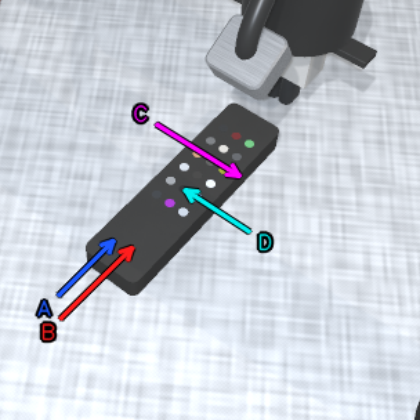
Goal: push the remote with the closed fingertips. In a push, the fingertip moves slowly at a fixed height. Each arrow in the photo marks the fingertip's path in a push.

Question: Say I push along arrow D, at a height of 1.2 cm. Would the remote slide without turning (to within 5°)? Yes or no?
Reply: Yes
